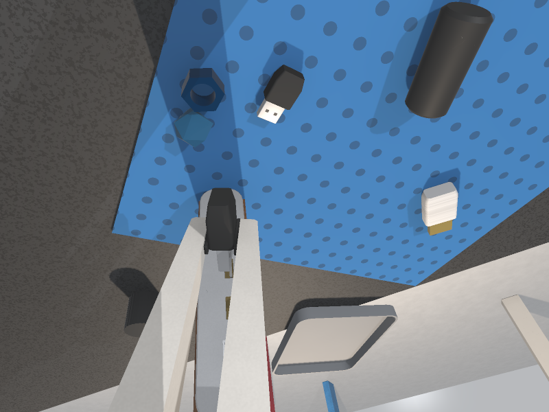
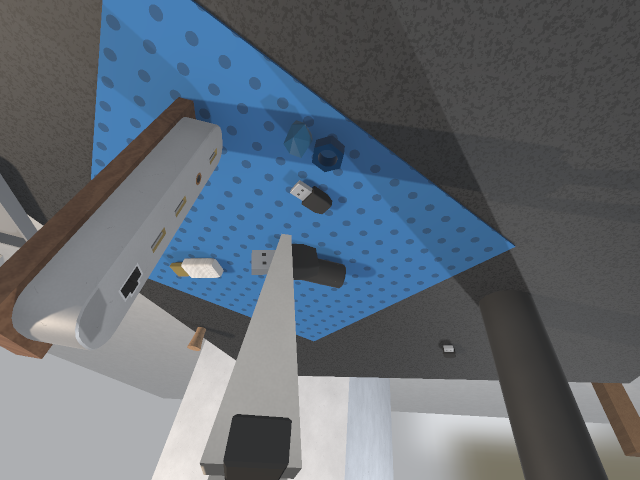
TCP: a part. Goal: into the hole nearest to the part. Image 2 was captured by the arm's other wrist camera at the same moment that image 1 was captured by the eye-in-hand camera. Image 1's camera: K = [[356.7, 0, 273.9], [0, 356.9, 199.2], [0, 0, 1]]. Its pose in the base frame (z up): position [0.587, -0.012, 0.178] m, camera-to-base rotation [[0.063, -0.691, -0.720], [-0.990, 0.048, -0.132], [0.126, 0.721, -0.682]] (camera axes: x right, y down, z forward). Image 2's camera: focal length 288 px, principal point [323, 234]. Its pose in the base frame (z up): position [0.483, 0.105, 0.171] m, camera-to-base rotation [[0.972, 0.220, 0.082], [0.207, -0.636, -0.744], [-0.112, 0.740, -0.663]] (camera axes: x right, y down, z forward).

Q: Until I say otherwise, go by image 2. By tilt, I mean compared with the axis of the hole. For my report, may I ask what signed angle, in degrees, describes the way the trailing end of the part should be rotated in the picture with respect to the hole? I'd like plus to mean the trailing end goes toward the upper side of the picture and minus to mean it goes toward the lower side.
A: -12.9°

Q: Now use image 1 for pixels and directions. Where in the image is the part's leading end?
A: [225, 261]

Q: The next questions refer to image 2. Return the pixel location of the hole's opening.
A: [158, 239]

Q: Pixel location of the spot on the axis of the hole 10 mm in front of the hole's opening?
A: [180, 244]

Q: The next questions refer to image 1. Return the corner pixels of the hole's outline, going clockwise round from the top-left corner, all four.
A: [225, 296], [234, 296], [236, 318], [226, 319]

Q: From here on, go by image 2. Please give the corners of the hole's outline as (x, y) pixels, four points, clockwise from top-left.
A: [164, 226], [166, 233], [153, 253], [150, 246]

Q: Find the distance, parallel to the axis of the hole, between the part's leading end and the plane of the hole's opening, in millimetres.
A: 43.5 mm

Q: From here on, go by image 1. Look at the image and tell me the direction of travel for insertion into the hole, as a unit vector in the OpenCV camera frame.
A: [-0.06, 0.69, 0.72]

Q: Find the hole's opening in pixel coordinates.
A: [230, 307]

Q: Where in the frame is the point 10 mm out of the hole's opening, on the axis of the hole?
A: [230, 297]

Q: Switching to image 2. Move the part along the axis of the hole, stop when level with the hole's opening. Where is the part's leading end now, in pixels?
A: [156, 241]

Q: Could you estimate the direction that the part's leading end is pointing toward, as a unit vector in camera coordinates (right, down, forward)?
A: [-0.97, -0.01, -0.23]

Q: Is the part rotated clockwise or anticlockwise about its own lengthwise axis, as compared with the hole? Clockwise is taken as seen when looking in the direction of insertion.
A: clockwise

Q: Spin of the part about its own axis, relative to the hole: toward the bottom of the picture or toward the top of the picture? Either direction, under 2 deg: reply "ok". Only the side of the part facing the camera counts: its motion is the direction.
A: up

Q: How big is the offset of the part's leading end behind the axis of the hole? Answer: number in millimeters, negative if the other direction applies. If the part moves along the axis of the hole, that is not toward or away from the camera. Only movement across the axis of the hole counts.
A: -1.8

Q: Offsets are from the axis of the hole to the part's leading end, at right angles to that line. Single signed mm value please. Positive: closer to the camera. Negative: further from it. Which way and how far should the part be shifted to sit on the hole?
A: -1.8

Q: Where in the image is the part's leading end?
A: [251, 262]

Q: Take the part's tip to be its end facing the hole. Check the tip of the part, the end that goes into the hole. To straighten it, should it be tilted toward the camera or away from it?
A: Away from it

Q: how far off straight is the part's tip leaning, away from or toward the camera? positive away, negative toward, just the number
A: -6.8°

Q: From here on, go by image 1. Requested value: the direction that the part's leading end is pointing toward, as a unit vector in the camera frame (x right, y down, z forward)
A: [0.00, 0.85, 0.53]

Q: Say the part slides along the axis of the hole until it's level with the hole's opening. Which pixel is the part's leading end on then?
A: [229, 311]

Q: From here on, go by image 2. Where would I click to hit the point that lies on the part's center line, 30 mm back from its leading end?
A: [314, 261]

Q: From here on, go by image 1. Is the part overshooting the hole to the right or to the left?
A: left
